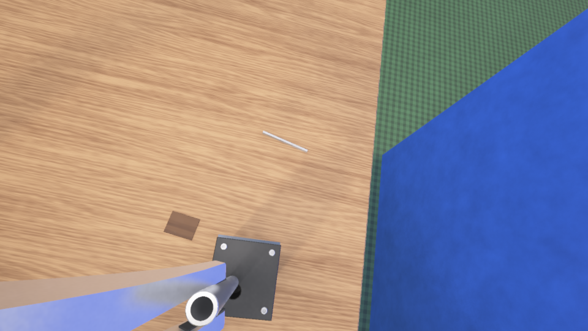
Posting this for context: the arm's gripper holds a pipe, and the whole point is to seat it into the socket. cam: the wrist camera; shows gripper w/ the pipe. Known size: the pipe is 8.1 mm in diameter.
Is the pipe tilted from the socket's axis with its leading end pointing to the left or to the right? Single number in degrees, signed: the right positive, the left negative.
+1
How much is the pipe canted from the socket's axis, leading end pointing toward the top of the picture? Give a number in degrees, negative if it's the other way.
-3
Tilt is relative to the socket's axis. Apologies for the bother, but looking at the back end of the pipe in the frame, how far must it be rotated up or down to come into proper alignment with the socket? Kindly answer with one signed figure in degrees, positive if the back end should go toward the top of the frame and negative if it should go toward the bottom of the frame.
-3°
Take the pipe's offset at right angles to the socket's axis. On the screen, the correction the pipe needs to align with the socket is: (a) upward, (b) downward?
(b) downward
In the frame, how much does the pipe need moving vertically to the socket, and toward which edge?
5.1 mm, toward the bottom edge
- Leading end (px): [231, 282]
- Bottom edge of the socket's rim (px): [233, 299]
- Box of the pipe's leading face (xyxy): [225, 275, 238, 289]
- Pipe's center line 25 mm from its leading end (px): [228, 285]
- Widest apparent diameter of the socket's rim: 16 px
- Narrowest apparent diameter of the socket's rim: 15 px
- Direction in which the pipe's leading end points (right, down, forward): [-0.14, 0.34, 0.93]
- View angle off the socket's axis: 7°
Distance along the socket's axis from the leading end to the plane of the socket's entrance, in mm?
Unclear from nearly end-on: about 0 to 5 mm. A side view would help.
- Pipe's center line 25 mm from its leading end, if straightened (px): [229, 287]
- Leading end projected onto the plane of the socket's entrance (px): [232, 282]
